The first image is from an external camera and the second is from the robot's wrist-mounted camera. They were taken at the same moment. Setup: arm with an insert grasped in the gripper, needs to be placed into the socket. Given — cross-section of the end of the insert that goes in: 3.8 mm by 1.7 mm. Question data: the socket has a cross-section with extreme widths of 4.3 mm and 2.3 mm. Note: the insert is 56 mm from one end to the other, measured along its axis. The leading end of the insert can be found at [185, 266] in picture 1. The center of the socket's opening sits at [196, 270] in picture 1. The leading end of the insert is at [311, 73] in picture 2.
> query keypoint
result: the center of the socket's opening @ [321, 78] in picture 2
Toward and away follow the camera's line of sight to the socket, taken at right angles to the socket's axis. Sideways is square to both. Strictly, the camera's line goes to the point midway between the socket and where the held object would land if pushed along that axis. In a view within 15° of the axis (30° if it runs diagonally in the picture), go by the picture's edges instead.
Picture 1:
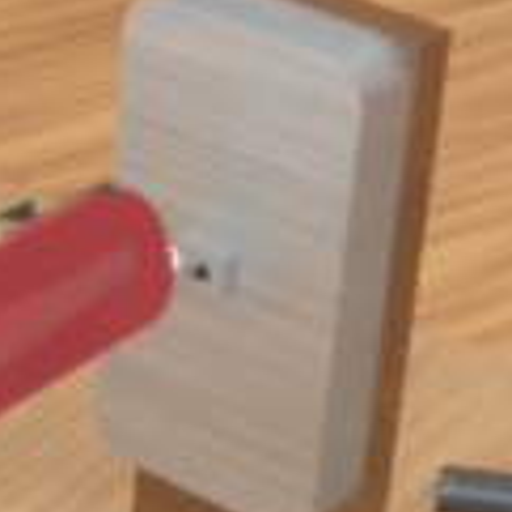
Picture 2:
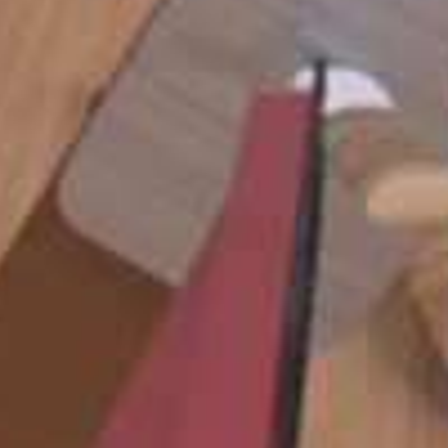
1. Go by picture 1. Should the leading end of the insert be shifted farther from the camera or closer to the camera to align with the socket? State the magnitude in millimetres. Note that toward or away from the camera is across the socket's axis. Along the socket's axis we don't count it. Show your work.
Picture 1: tip at [185, 266], socket at [196, 270]
Picture 2: tip at [311, 73], socket at [321, 78]
Let g be the gap along the axis, d the offset away from picture 1's camera, and s the offset downward in picture 1
s ≈ -1.1 mm
In picture 1 it looks 1.0 mm out along the axis: 0.68 g + 0.73 d = 1.0
In picture 2 it looks -1.1 mm across the axis (right is positive): -0.89 d + 0.45 s = -1.1
Solving: g = 0.7 mm, d = 0.7 mm
So: closer, 0.7 mm
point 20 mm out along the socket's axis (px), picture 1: [99, 322]
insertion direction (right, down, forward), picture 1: [0.63, -0.32, 0.71]
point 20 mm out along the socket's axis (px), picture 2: [288, 179]
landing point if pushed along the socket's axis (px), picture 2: [312, 69]
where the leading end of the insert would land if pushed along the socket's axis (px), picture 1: [189, 264]
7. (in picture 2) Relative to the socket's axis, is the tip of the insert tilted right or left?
left
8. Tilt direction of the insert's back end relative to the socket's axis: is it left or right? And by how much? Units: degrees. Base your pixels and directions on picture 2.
right, 11 degrees
